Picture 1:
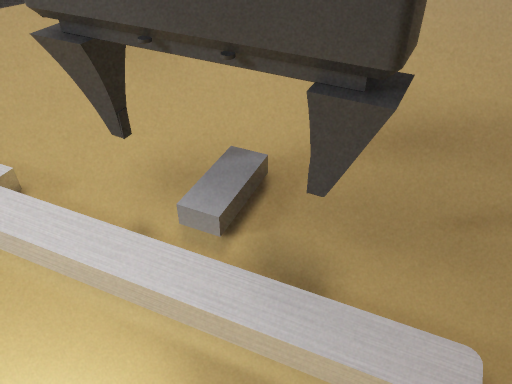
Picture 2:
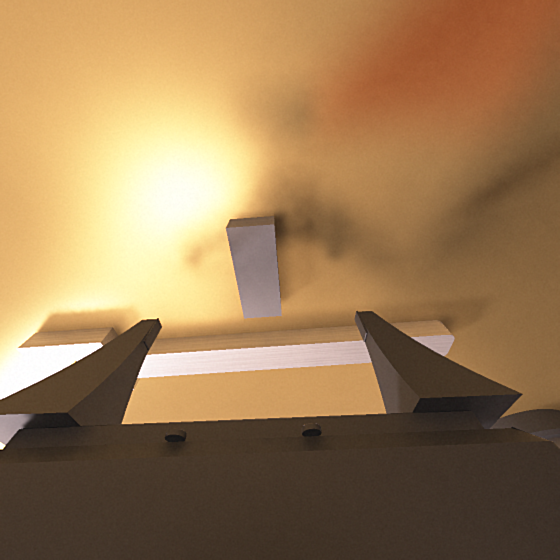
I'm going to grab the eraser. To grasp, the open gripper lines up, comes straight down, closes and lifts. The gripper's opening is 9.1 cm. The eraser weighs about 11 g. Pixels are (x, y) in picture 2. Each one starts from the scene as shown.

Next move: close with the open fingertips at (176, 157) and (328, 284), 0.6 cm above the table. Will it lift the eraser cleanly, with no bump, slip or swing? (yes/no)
no

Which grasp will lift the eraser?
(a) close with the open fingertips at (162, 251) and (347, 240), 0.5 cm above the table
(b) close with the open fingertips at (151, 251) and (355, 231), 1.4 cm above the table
(a)

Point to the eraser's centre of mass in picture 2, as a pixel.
(257, 271)

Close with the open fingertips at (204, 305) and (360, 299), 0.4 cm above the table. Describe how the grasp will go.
It's held firmly, and lifts cleanly.

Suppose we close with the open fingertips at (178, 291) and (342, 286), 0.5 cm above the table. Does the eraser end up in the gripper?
Yes

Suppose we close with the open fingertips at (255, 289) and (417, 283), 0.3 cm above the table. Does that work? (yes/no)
no
